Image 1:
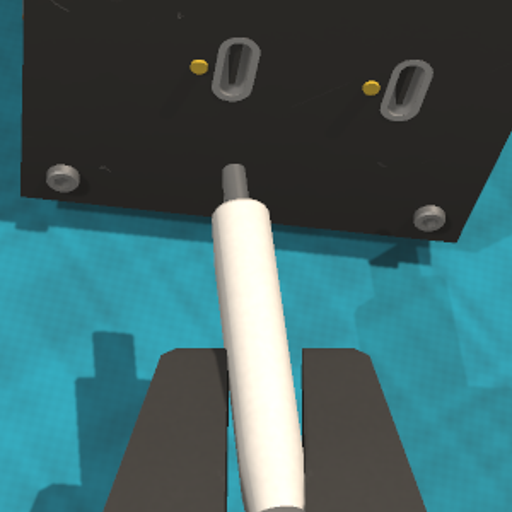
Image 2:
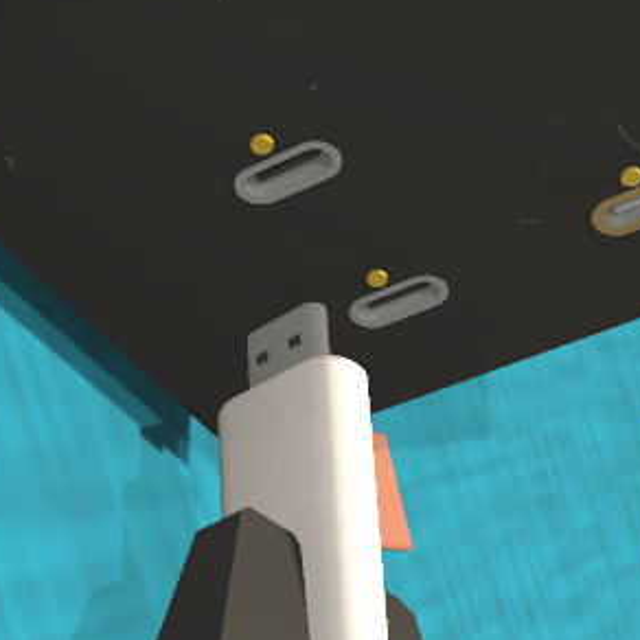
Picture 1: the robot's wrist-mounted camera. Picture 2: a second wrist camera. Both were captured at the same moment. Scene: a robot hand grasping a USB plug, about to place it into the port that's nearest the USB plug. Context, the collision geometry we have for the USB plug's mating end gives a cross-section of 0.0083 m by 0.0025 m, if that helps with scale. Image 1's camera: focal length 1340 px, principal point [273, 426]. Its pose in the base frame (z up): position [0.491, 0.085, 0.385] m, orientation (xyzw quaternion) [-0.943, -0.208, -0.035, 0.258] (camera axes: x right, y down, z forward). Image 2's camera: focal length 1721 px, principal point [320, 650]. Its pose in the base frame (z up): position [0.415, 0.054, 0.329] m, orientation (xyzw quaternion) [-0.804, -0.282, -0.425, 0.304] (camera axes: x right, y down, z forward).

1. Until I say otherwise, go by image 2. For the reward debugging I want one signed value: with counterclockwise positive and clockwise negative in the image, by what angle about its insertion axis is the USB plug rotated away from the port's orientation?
10°
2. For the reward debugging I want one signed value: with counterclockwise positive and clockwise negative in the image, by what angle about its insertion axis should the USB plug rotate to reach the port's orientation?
-10°
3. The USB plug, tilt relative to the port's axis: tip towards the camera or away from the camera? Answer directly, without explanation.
Towards
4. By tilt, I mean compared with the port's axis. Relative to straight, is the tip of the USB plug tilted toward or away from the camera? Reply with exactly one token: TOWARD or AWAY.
TOWARD
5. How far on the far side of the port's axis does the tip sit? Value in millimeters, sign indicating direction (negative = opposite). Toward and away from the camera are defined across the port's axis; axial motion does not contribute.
0.0
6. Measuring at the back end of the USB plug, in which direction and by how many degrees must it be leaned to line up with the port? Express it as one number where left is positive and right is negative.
+3°
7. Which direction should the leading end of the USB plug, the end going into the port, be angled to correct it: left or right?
right
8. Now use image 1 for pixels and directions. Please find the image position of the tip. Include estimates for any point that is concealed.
[233, 185]
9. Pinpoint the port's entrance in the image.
[235, 70]
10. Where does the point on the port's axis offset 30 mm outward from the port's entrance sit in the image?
[232, 279]
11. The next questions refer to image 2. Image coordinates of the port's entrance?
[287, 173]
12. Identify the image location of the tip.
[286, 322]
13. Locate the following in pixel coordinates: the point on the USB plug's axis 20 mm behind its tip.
[298, 530]
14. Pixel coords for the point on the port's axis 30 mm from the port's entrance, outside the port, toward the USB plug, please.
[285, 443]
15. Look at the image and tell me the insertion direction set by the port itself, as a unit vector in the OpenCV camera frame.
[0.00, -0.88, 0.48]
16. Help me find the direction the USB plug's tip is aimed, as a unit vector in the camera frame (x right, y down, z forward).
[-0.06, -0.92, 0.38]
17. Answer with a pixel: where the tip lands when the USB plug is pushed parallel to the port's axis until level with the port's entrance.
[287, 173]
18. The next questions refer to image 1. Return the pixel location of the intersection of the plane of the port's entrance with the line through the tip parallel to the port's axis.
[235, 70]
